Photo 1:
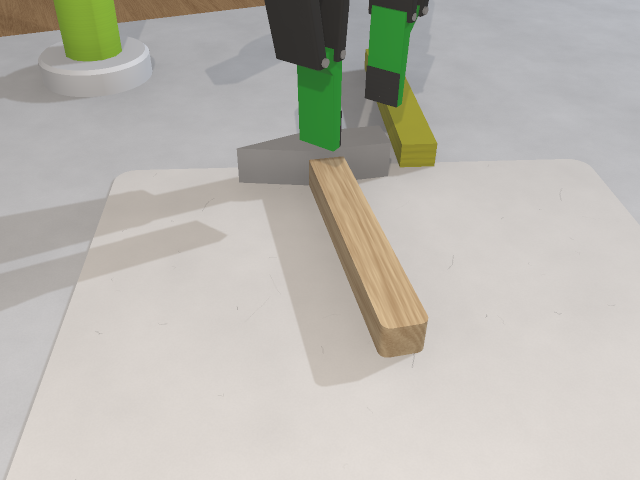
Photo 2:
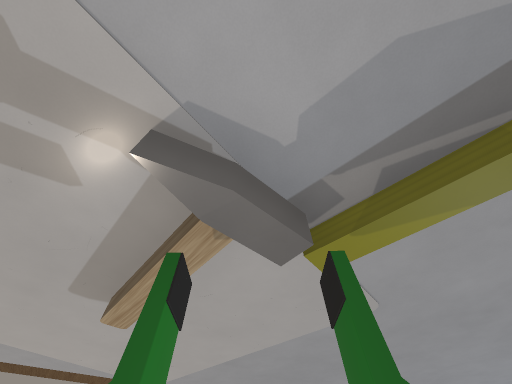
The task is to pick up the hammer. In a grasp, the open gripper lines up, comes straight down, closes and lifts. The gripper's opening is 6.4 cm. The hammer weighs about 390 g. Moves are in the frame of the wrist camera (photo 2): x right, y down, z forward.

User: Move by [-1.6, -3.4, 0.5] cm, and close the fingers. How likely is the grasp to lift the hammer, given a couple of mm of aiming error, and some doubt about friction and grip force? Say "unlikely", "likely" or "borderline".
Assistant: borderline
